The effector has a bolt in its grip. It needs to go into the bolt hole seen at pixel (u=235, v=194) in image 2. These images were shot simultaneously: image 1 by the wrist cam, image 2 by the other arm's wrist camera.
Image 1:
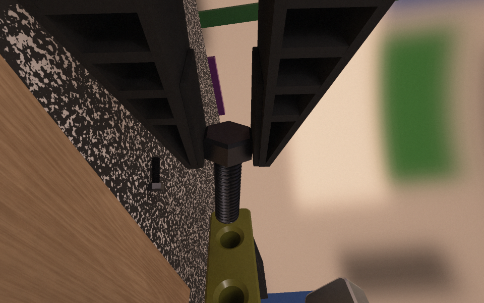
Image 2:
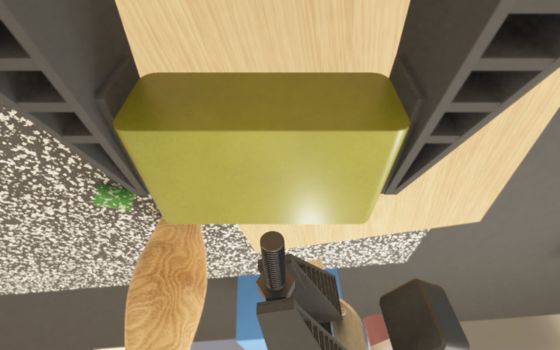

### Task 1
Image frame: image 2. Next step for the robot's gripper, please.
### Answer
Tilt the bolt's back end 7° farther from the camera, pivoting on its tip. Shift the bolt 11.0 mm left and 3.2 mm farther from the camera. Then slide it straight in.
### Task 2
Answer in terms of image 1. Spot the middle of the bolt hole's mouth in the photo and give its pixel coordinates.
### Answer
(229, 237)
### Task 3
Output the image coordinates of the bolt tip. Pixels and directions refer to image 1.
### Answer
(227, 214)
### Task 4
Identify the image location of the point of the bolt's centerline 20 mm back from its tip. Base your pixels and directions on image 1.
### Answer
(227, 177)
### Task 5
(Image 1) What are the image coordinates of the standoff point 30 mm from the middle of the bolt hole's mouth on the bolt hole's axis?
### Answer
(223, 192)
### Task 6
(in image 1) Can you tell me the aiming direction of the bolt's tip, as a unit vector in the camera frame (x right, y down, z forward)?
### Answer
[-0.04, 0.83, 0.56]
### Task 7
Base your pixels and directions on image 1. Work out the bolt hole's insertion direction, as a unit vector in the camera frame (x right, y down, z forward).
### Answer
[0.08, 0.84, 0.53]
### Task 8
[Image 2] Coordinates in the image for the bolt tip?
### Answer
(272, 240)
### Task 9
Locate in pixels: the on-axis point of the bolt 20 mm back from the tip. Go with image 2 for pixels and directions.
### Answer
(274, 267)
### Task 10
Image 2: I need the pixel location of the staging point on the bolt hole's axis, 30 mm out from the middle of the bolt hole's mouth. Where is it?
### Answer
(243, 240)
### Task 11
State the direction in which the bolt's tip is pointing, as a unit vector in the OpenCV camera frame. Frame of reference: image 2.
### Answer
[-0.04, -0.74, -0.67]
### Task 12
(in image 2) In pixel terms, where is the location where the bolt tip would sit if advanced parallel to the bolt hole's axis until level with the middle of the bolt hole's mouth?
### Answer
(270, 197)
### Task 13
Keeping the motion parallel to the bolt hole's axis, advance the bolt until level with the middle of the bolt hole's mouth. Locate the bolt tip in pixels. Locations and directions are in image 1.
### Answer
(233, 256)
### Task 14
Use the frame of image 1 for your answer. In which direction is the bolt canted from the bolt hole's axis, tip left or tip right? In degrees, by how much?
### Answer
7° left
